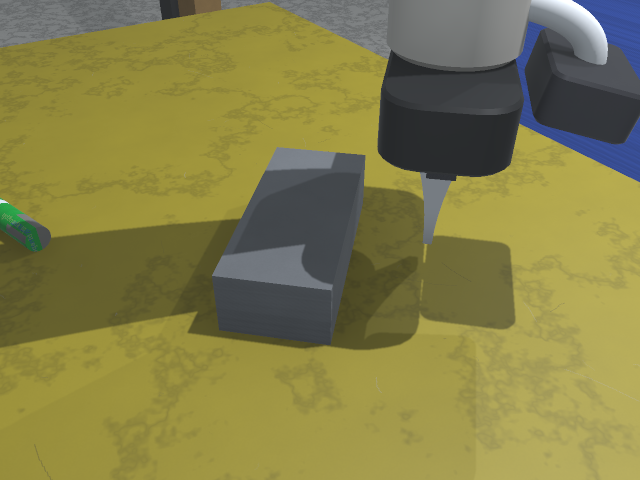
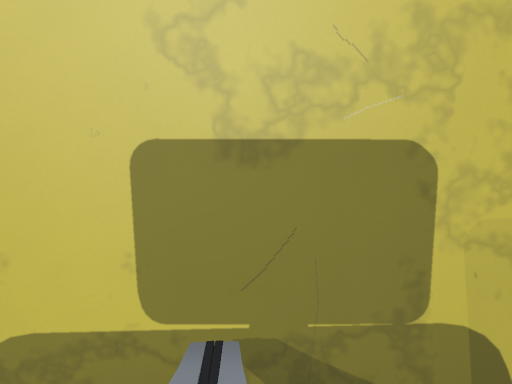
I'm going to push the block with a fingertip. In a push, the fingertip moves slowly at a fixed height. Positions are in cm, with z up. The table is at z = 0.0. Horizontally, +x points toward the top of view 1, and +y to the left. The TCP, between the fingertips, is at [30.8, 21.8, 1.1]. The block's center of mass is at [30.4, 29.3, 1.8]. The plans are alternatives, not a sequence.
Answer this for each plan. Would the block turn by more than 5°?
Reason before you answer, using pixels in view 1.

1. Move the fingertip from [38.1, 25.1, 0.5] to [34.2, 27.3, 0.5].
Center of mass: [300, 233]
Path: [363, 184] to [333, 215]
Looking along the push, its line passes 0.1 cm right of the center of mass.
That leaves almost no lever to turn it.
Answer: No

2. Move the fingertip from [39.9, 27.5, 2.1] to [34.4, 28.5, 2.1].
Center of mass: [300, 233]
Path: [328, 150] to [313, 192]
The line of the push goes through the center of mass.
That leaves almost no lever to turn it.
Answer: No

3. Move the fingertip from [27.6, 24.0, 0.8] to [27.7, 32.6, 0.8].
Center of mass: [300, 233]
Path: [395, 279] to [239, 277]
Looking along the push, its line passes 2.8 cm left of the center of mass.
Pushing on the left turns it clockwise.
Answer: Yes

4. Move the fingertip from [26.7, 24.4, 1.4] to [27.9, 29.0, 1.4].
Center of mass: [300, 233]
Path: [390, 280] to [304, 266]
Looking along the push, its line passes 2.4 cm left of the center of mass.
Pushing on the left turns it clockwise.
Answer: Yes

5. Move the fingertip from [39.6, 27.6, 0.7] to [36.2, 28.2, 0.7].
Center of mass: [300, 233]
Path: [327, 171] to [319, 196]
The line of the push goes through the center of mass.
That leaves almost no lever to turn it.
Answer: No
